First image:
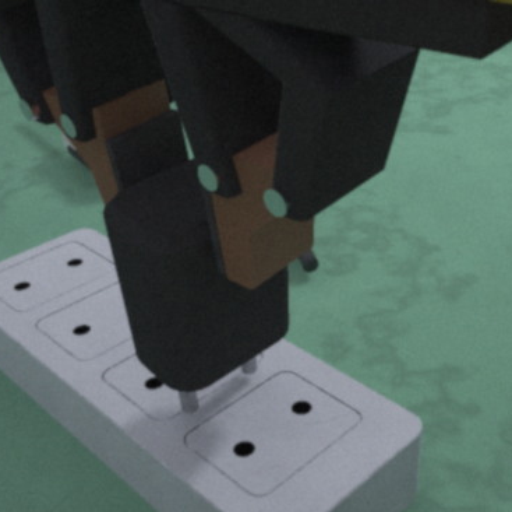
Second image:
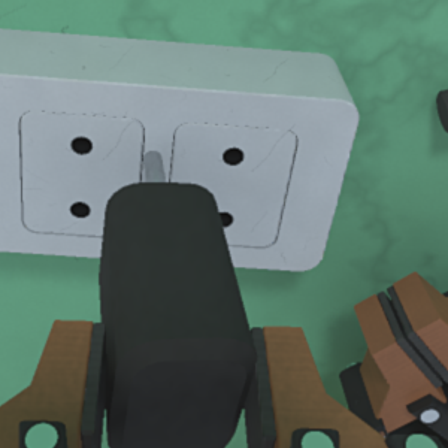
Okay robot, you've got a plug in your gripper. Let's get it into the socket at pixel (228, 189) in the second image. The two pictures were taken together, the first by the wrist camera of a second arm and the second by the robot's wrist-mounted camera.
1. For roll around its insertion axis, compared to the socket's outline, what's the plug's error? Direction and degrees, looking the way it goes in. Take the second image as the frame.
Clockwise 2.2°
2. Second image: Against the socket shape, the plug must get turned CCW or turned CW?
CCW
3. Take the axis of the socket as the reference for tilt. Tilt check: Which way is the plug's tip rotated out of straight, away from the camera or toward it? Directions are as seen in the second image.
The tip is rotated 4.6° toward the camera.
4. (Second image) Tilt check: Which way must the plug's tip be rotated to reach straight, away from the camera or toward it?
The tip must be rotated 4.6° away from the camera.
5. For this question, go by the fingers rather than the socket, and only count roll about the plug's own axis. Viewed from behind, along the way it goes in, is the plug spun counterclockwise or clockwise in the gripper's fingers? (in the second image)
clockwise
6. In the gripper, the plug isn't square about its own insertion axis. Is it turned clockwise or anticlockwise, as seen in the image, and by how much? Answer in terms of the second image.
clockwise, 5.4°
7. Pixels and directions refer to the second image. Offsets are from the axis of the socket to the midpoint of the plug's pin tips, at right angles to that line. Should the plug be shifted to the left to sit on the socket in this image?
No
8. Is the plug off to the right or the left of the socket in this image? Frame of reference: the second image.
The left
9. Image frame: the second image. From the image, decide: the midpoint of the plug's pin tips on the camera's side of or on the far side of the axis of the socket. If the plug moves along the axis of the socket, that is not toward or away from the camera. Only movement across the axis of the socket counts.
camera's side
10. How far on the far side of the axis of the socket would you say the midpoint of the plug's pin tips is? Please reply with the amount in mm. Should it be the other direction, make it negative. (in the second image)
-2.2
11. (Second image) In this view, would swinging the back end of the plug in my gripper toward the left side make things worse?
No
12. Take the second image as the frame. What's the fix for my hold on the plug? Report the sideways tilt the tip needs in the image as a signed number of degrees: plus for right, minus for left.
6.9°
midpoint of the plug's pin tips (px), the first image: (220, 388)
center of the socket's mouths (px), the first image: (273, 427)
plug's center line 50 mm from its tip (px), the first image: (200, 225)
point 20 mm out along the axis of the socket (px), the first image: (267, 362)
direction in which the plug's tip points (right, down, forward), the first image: [-0.02, 0.70, 0.72]
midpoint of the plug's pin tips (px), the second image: (147, 188)
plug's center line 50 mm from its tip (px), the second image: (174, 370)
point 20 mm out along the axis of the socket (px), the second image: (234, 244)
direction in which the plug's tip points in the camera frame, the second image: [-0.12, -0.57, 0.81]
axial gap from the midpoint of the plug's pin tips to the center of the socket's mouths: 1.5 mm
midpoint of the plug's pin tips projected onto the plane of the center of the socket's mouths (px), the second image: (147, 184)
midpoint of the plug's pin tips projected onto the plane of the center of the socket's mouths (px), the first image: (221, 392)
